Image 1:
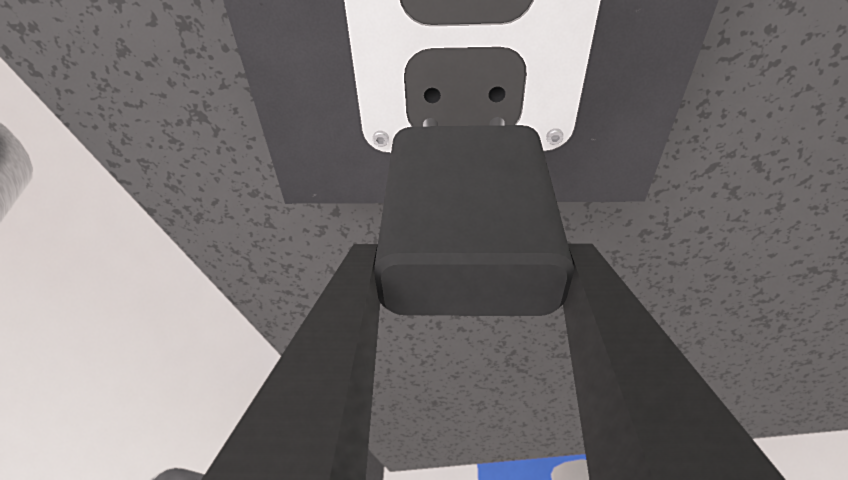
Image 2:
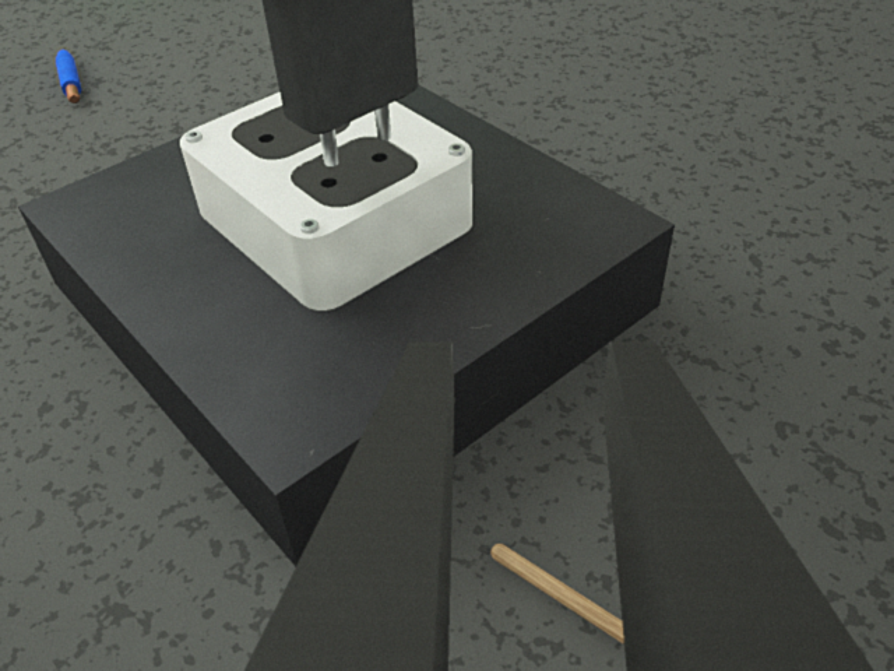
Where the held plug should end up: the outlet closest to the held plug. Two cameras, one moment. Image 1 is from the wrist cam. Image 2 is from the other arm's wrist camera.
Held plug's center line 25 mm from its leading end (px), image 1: x=466, y=175
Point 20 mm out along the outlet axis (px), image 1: x=466, y=131
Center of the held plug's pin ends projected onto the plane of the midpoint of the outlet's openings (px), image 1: x=462, y=108
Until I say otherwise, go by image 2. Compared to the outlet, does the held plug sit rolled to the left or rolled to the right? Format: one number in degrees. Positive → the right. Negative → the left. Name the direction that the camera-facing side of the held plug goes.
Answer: 0
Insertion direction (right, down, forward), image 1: [0.03, -0.69, 0.72]
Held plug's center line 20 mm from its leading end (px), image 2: x=350, y=87
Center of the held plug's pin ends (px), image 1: x=463, y=123
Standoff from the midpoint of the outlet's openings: 0.9 cm
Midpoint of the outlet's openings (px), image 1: x=464, y=95
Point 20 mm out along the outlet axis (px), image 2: x=346, y=110
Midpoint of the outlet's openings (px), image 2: x=354, y=169
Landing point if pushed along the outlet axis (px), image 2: x=362, y=176
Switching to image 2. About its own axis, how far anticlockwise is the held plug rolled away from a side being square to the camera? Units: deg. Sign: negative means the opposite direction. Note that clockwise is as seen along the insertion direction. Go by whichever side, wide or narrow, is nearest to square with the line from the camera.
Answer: 33
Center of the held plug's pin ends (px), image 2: x=358, y=150
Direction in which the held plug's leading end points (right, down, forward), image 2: [0.04, 0.71, 0.70]
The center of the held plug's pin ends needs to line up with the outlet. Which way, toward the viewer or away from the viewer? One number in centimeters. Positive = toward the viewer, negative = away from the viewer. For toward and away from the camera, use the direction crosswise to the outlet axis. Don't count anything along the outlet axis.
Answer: -0.4
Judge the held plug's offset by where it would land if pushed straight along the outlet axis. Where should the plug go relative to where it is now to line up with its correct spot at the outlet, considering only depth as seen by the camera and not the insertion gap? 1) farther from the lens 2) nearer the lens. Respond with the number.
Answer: 1
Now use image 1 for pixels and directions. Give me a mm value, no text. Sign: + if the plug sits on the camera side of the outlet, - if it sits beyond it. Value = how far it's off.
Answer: -4
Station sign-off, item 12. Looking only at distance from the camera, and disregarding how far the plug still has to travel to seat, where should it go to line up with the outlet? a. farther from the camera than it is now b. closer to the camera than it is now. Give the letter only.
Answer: b
